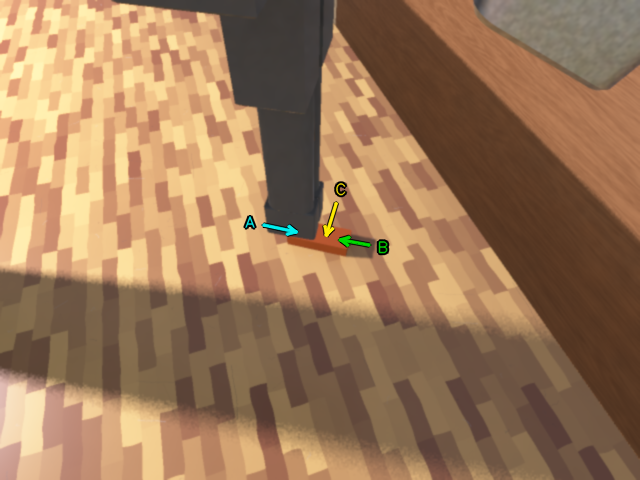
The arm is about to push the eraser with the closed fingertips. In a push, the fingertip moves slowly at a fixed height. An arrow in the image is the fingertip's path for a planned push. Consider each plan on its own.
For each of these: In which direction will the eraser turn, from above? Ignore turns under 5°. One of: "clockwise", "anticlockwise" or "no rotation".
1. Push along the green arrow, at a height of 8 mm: no rotation
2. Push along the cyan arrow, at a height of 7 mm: no rotation
